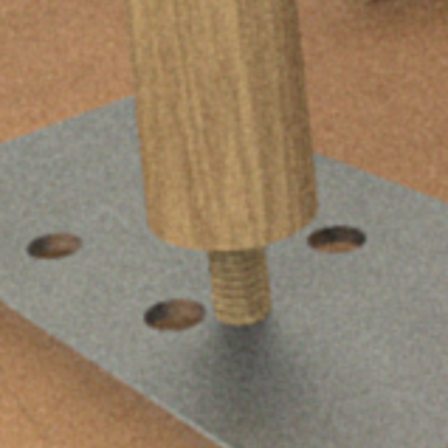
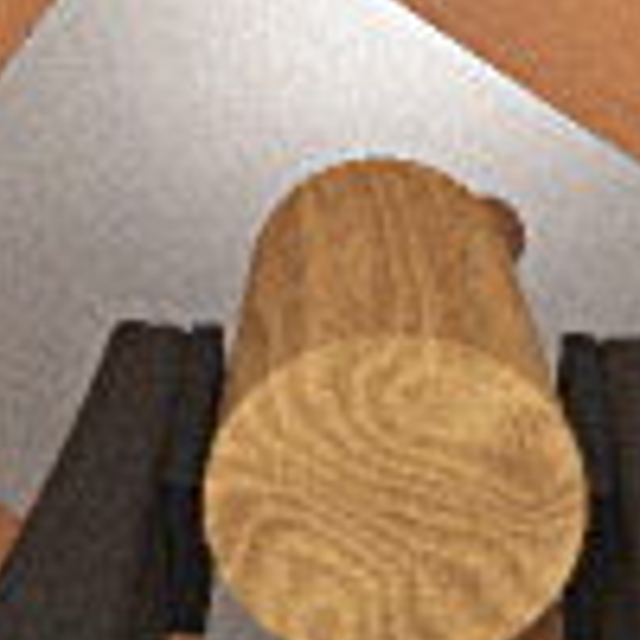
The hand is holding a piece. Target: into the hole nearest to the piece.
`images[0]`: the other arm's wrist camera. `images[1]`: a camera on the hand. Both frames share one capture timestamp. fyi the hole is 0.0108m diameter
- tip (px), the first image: (243, 311)
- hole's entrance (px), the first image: (175, 314)
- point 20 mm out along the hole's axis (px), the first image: (163, 207)
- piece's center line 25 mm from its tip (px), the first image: (228, 174)
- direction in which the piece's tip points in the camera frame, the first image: [0.13, 0.91, 0.40]
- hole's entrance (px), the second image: (479, 238)
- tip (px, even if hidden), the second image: (379, 255)
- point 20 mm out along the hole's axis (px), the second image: (486, 265)
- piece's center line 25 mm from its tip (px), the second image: (382, 291)
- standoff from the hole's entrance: 1 mm
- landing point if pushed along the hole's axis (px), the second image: (380, 254)
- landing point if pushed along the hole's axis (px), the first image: (243, 313)

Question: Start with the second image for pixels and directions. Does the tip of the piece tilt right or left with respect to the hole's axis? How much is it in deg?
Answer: 1° left

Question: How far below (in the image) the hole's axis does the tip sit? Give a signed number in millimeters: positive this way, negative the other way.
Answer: 2
